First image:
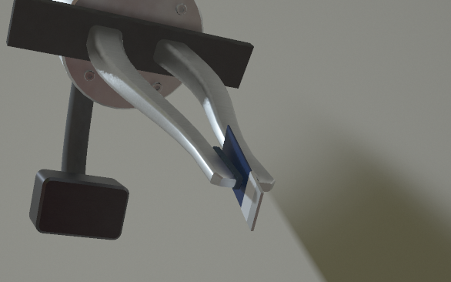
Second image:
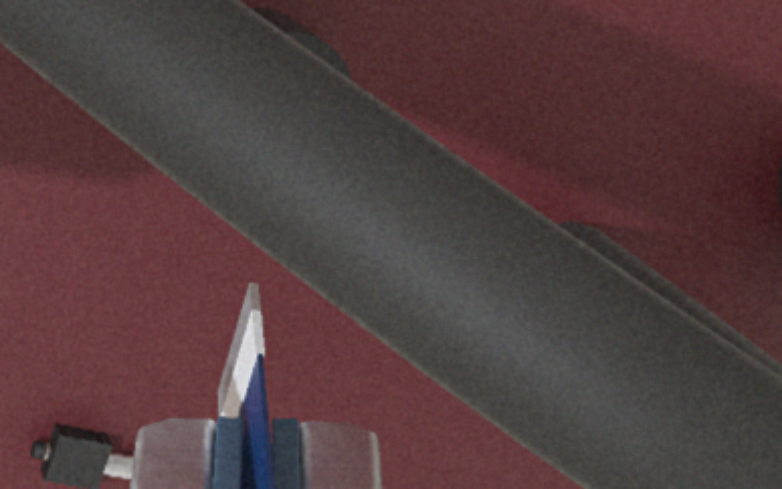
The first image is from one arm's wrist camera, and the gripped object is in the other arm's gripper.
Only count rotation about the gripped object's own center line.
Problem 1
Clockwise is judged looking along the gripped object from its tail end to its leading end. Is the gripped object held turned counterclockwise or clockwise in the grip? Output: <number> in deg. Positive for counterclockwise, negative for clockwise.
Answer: -13
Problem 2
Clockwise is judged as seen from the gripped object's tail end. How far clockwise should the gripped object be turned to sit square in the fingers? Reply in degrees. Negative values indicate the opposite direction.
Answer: -13
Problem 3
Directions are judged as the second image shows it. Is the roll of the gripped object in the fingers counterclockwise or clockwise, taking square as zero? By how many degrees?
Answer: clockwise, 13 degrees
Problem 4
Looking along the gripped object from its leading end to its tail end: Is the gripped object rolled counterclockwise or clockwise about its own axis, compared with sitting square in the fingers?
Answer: counterclockwise
